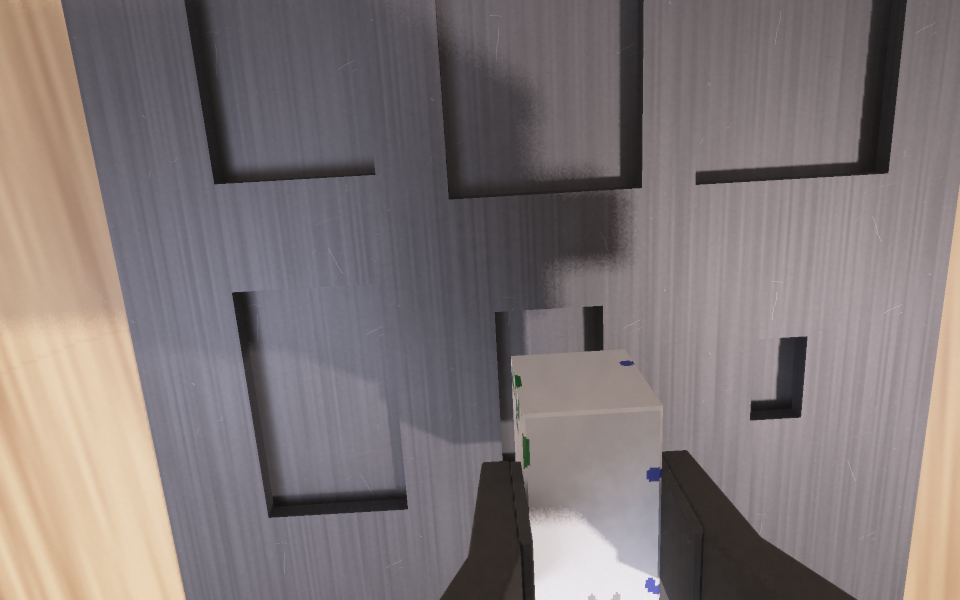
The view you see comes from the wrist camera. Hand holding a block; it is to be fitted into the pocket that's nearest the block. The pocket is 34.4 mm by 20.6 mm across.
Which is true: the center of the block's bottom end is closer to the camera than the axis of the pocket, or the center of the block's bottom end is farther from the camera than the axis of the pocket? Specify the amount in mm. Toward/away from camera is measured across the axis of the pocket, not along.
0.3 mm farther
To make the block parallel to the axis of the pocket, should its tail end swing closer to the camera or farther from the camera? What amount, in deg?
0°
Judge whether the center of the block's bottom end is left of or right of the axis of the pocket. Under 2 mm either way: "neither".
neither
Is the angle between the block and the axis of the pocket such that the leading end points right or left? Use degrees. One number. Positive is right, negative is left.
0
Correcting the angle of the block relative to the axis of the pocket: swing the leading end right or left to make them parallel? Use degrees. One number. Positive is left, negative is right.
0
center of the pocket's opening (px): [551, 392]
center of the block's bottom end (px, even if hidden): [569, 442]
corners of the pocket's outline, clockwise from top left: [494, 312], [603, 305], [604, 467], [503, 473]
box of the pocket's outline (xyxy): [494, 305, 604, 473]
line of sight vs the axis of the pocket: 25°
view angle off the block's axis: 29°
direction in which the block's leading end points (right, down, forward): [-0.02, -0.27, 0.96]
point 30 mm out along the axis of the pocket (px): [575, 472]
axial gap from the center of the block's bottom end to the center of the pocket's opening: 20.0 mm
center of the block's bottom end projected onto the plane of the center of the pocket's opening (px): [554, 393]
